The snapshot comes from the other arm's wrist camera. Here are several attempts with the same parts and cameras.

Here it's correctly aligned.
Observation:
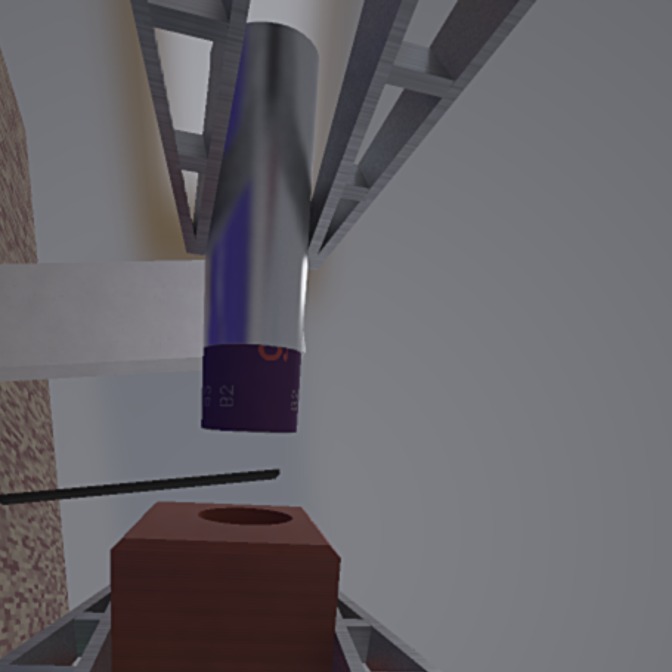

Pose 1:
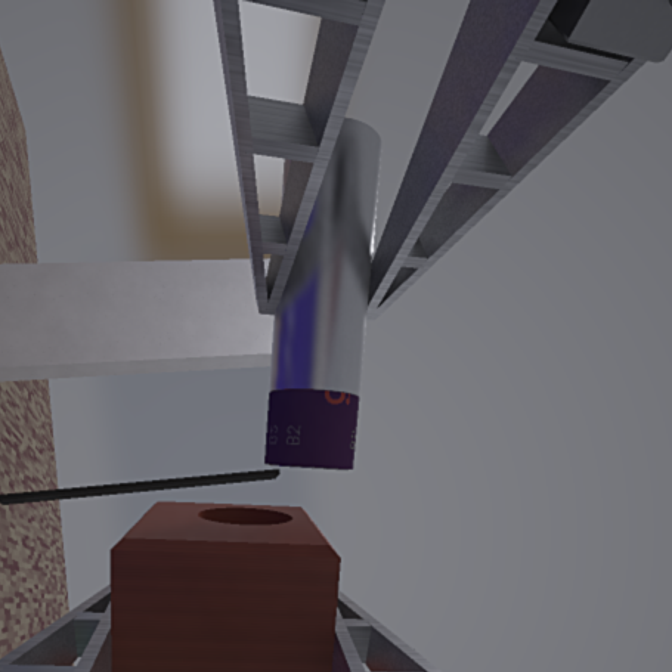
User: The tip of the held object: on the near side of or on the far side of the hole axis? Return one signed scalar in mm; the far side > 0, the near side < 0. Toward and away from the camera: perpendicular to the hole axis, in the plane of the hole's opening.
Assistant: 8.2
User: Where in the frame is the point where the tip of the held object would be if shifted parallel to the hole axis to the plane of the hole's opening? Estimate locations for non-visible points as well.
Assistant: [305, 512]
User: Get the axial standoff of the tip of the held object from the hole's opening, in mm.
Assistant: 10.8

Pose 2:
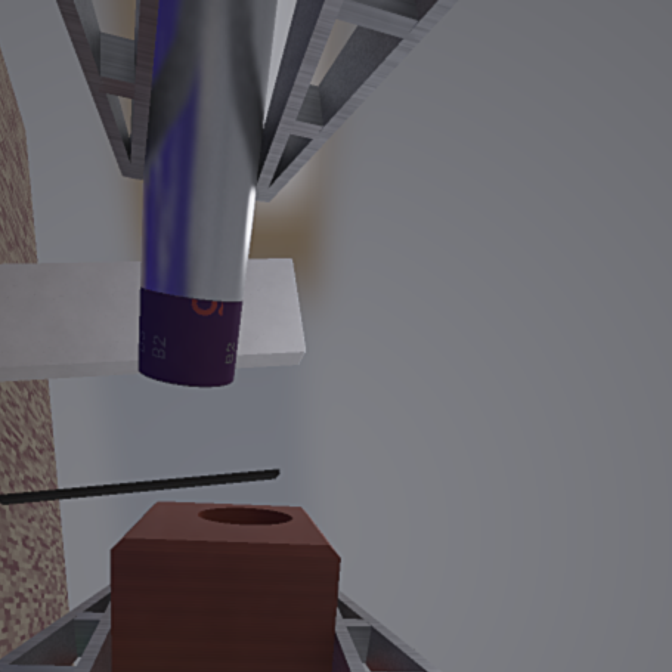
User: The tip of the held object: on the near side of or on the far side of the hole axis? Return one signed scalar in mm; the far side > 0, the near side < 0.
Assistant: 4.0
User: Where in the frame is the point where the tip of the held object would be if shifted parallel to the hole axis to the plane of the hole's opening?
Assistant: [184, 510]
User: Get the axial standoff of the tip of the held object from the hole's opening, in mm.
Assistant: 30.2
